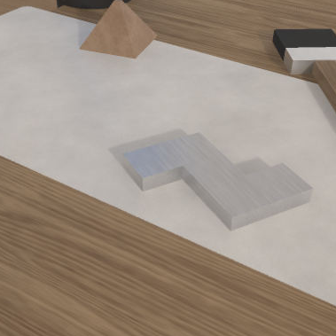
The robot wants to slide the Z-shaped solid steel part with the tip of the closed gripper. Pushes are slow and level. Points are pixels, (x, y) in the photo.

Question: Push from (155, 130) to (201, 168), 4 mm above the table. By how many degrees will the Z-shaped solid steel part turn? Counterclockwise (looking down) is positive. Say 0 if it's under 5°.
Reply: 0
